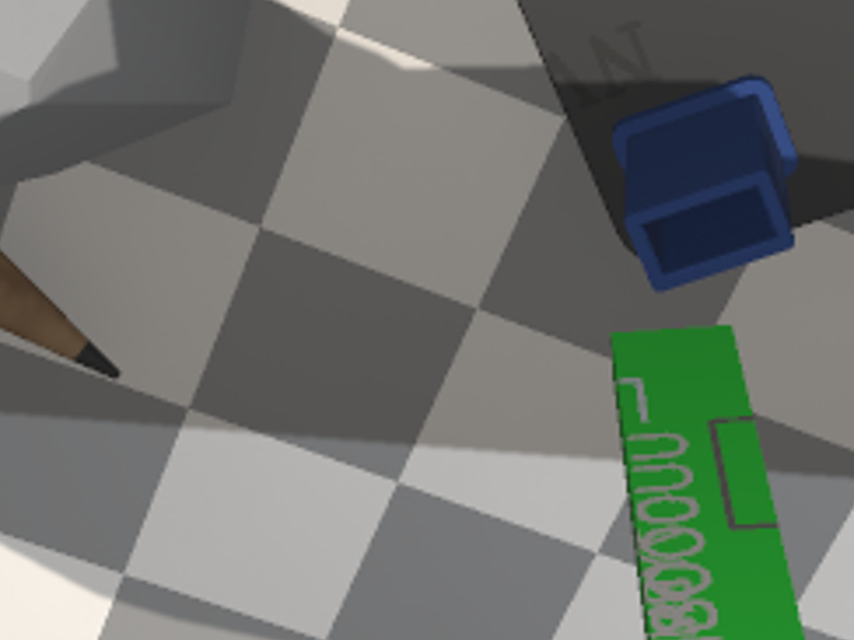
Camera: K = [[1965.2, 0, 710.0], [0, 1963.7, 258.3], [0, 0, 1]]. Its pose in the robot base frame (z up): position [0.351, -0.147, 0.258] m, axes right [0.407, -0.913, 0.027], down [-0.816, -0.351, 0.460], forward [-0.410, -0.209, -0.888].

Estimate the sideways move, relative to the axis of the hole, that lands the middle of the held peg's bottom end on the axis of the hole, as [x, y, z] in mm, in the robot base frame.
[0.6, -5.4, 0.0]

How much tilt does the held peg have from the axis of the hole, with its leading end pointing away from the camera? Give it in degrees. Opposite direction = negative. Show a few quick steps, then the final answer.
Leading end at (671,349)
30 mm back along its center line: (700,509)
If it were straight, that would be at (674,501)
The difference has a component of 9.7 px further from the camera
At about 8.41 px/mm, that's 9.7 / 8.41 = 1.2 mm
Its back end leans asin(1.2 / 30) = 2° that way, so its leading end points nearer to the camera
Final answer: -2

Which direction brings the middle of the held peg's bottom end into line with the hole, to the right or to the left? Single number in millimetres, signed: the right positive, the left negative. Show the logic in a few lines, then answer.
Leading end at (671,349), hole at (709,232)
Gap along the axis ≈ 32.4 mm
Pushed straight in, it lands at (669,221)
Its miss has a component of 39.9 px to the left
Scale that way ≈ 7.88 px/mm
Offset = 39.9 / 7.88 = 5.1 mm
Final answer: 5.1

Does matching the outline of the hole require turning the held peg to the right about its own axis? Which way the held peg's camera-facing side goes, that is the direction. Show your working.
Across its leading end, its midline runs from (611,353) to (731,345)
Matched to the hole, that would run from (615,369) to (728,328)
So it's rolled about 19° to the right
Final answer: no

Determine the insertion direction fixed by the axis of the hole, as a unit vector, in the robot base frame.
[0.00, 0.00, -1.00]

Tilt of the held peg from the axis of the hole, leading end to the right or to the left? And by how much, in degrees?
left, 5°

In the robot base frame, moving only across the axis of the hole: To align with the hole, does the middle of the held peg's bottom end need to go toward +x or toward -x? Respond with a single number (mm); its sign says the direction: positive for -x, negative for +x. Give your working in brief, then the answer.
Move to the right ≈ 5.1 mm, along [0.43, -0.90, 0.00]
Move further from the camera ≈ 1.8 mm, along [-0.90, -0.43, 0.00]
x: 5.1 × 0.43 + 1.8 × -0.9 = 0.6 mm
Final answer: -0.6

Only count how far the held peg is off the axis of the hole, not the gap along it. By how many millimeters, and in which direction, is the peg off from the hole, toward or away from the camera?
1.8 mm toward the camera

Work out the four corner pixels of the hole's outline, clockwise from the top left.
(642,226), (756,187), (776,239), (663,276)

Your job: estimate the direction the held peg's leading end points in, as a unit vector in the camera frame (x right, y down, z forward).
[-0.11, -0.49, 0.87]
